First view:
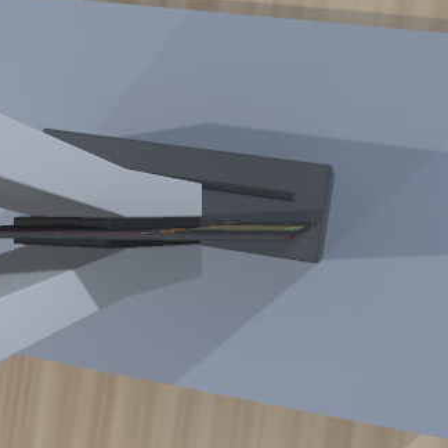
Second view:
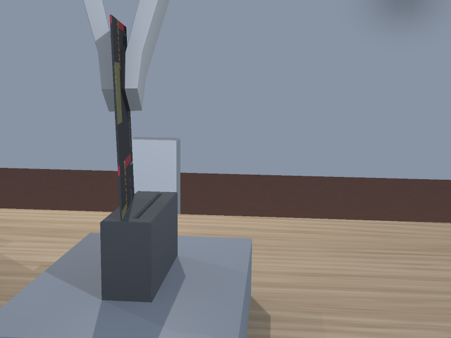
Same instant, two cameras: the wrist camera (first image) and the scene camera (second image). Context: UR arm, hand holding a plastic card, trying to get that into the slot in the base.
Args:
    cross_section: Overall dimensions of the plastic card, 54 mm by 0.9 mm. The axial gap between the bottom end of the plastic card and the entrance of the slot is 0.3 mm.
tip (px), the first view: (196, 222)
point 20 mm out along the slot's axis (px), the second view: (148, 164)
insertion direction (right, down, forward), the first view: [0.25, 0.04, 0.97]
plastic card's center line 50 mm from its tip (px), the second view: (122, 101)
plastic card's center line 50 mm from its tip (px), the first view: (148, 228)
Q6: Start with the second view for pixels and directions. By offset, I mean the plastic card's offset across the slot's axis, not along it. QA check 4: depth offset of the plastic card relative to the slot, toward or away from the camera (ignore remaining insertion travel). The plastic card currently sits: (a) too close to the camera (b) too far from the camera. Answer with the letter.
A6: a
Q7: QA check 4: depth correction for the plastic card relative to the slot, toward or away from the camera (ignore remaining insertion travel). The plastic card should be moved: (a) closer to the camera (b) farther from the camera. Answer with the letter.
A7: b
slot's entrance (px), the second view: (148, 204)
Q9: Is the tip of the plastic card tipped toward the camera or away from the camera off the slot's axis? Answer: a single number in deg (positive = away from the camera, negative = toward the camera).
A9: -0.6
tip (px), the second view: (128, 206)
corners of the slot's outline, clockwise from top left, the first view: (68, 164), (289, 194), (288, 200), (67, 169)
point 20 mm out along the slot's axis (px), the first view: (157, 176)
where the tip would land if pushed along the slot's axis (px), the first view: (196, 222)
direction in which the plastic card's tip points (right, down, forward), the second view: [0.02, 0.99, 0.15]
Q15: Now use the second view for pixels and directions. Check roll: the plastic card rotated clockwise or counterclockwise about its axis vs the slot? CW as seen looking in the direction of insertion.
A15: counterclockwise
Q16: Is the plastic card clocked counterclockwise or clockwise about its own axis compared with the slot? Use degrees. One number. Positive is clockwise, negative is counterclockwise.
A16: -8.1
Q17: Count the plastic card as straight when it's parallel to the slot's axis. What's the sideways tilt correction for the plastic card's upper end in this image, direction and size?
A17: Right, 2.1°
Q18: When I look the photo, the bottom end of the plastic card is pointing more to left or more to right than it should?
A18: right
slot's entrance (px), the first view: (174, 182)
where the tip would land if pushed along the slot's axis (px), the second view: (128, 207)
